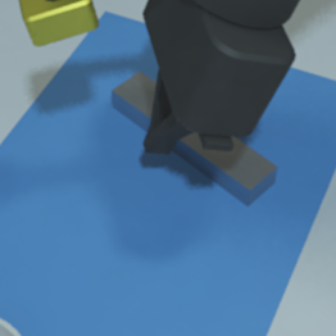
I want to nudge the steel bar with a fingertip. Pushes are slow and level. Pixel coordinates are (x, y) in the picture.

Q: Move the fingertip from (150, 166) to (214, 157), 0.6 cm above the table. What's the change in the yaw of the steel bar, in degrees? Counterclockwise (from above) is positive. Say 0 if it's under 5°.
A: 22
